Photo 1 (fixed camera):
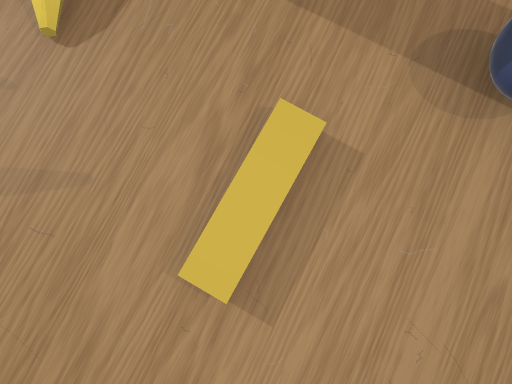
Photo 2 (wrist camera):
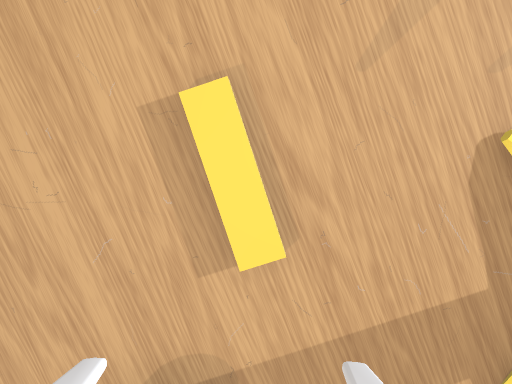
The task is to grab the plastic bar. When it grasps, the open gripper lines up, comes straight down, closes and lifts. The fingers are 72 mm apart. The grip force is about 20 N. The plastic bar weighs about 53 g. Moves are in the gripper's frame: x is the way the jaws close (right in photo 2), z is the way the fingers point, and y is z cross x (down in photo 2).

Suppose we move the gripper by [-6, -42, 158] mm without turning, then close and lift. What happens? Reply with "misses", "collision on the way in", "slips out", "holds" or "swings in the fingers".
holds

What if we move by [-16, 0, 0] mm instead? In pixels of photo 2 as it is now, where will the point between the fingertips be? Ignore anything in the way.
[172, 364]

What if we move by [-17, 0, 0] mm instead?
[169, 364]
